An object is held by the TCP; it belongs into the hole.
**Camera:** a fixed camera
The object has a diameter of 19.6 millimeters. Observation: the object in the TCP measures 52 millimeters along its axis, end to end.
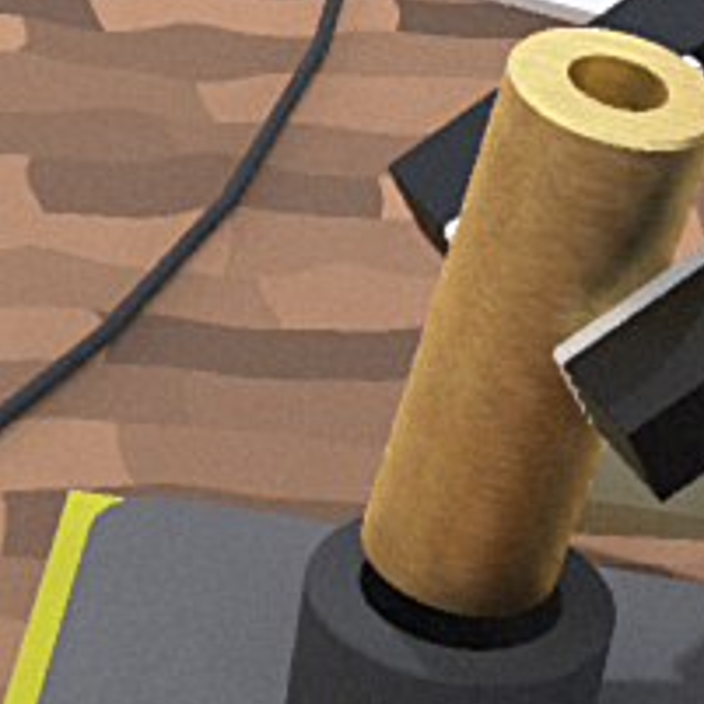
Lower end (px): (458, 552)
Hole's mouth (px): (461, 590)
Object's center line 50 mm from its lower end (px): (611, 104)
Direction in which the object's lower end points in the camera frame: [-0.18, 0.70, 0.69]
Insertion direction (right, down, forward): [-0.07, 0.74, 0.66]
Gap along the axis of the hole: 0.0026 m
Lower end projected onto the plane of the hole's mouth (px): (454, 574)
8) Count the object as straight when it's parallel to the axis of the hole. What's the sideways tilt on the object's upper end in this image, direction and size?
Right, 7°
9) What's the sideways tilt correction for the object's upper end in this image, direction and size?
Left, 7°
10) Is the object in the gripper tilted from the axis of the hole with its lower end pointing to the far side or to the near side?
Far side
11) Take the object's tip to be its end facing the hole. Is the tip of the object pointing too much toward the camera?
No
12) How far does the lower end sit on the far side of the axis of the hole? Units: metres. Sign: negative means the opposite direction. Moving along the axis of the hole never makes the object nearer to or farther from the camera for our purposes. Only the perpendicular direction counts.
0.0025
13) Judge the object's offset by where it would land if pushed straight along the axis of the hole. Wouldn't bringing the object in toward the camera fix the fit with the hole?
Yes
